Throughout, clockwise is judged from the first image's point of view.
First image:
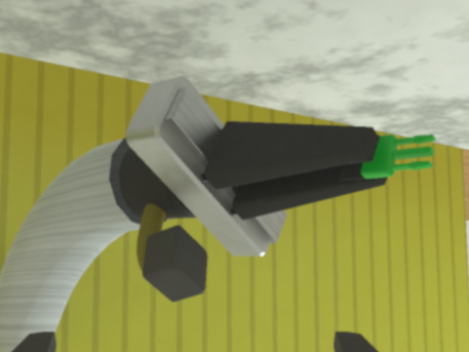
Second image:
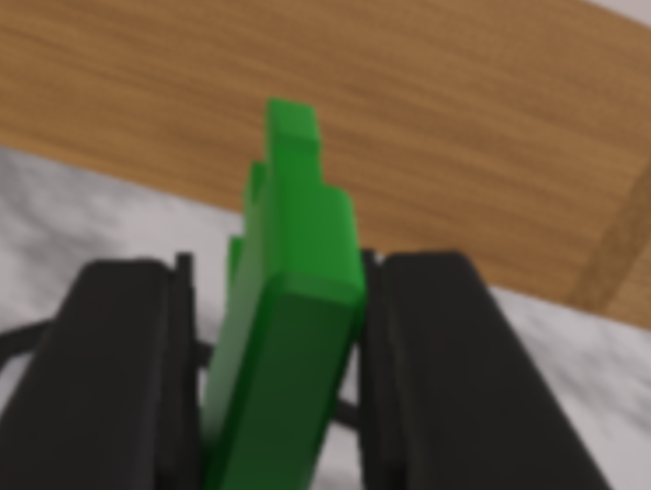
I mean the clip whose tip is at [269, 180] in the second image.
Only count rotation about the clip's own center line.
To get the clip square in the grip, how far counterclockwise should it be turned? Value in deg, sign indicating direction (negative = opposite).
-16
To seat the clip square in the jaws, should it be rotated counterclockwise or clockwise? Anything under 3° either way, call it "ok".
Clockwise
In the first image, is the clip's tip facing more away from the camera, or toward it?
Toward
